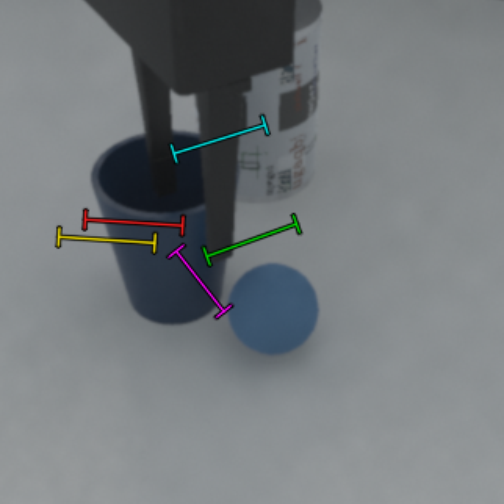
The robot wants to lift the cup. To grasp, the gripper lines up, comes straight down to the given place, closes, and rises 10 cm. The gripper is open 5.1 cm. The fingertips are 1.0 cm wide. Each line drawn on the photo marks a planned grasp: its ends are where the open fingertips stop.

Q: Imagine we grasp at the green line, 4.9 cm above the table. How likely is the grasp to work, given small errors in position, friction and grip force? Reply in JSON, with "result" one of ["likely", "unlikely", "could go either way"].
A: {"result": "unlikely"}
